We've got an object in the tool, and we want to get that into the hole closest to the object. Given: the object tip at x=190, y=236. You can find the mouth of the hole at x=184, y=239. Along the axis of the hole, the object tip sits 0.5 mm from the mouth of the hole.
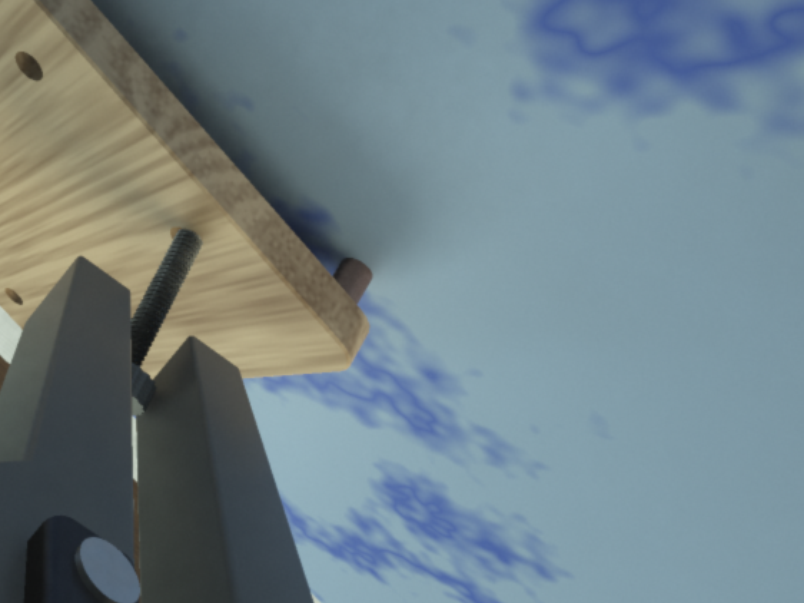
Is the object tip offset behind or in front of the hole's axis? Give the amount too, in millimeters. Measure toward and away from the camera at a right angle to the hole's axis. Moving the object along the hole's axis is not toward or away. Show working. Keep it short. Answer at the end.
Tip at x=190, y=236, hole at x=184, y=239
Gap along the axis ≈ 0.5 mm
Pushed straight in, it lands at x=192, y=234
Its miss has a component of 9.0 px toward the viewer
Scale that way ≈ 3.6 px/mm
Offset = 9.0 / 3.6 = 2.5 mm
Final answer: 2.5 mm in front

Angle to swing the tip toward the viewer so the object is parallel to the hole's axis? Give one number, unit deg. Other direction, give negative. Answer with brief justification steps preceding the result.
If it were straight, the object would be seen about 60° from end-on
It's seen about 62° from end-on
Its tail end leans 62 - 60 = 2° away from the viewer, so its tip points toward the viewer
Final answer: -2

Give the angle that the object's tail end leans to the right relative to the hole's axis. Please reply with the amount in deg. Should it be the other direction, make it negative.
+10

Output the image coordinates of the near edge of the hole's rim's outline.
x=189, y=232

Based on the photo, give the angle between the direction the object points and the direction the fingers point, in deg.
48
